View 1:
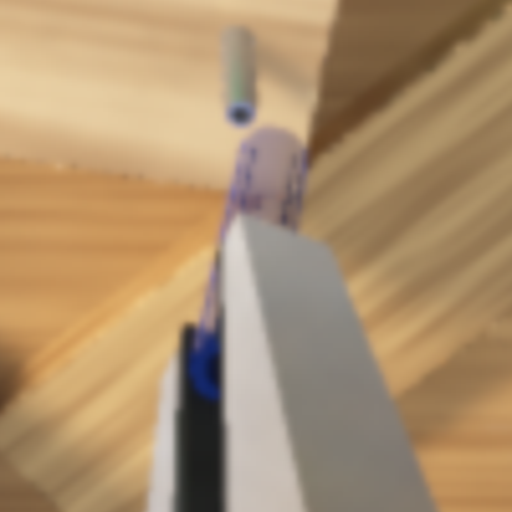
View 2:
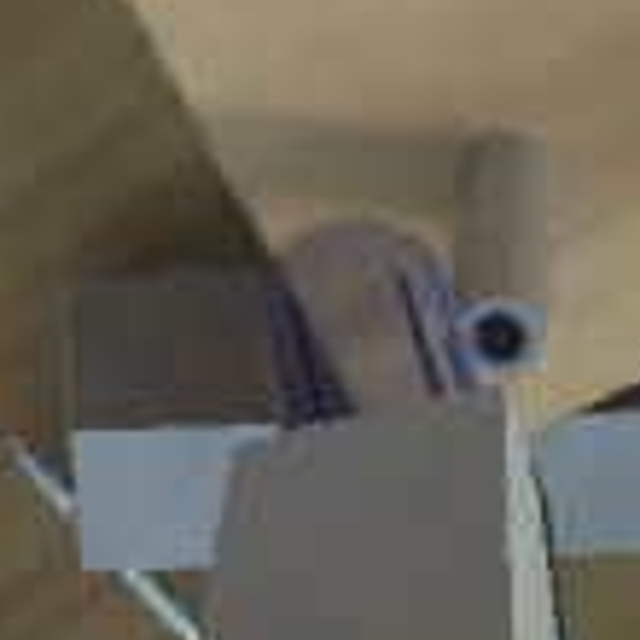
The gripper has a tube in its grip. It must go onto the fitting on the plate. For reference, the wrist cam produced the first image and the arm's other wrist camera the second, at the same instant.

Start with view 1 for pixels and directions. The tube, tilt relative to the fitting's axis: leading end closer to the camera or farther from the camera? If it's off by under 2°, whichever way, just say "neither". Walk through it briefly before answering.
Leading end at (273, 155)
10 mm back along its center line: (264, 206)
If it were straight, that would be at (278, 215)
The difference has a component of 8.7 px closer to the camera
At about 8.02 px/mm, that's 8.7 / 8.02 = 1.1 mm
Its rear end leans asin(1.1 / 10) = 6° that way, so its leading end points farther from the camera
Answer: farther
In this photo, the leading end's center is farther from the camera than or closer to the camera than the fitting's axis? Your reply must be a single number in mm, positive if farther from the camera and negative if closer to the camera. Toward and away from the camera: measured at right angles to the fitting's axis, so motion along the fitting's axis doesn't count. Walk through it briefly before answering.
View 1: leading end at (273, 155), fitting at (240, 115)
View 2: leading end at (351, 307), fitting at (499, 338)
Let g be the gap along the axis, d the offset away from view 1's camera, and s the offset to the right in view 1
s ≈ 3.2 mm
In view 1 it looks 4.3 mm out along the axis: 0.58 g + 0.82 d - 0.01 s = 4.3
In view 2 it looks -0.6 mm out along the axis: 0.42 g - 0.65 d + 0.63 s = -0.6
Solving: g = 0.9 mm, d = 4.6 mm
Answer: 4.6
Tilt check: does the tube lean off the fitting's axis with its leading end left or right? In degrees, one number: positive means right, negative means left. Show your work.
Leading end at (273, 155)
10 mm back along its center line: (264, 206)
If it were straight, that would be at (278, 215)
The difference has a component of 13.8 px left
At about 9.94 px/mm, that's 13.8 / 9.94 = 1.4 mm
Its rear end leans asin(1.4 / 10) = 8° that way, so its leading end points right
Answer: 8
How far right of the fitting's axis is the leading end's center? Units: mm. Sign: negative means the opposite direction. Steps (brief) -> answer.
Leading end at (273, 155), fitting at (240, 115)
Gap along the axis ≈ 0.9 mm
Pushed straight on, it lands at (273, 150)
Its miss has a component of 30.0 px right
Scale that way ≈ 9.31 px/mm
Offset = 30.0 / 9.31 = 3.2 mm
Answer: 3.2
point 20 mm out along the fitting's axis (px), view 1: (246, 239)
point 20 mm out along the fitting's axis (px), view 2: (485, 603)
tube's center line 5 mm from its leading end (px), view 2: (368, 364)
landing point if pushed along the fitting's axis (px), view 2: (353, 296)
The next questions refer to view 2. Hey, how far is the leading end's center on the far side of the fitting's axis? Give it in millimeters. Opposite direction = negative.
-0.9
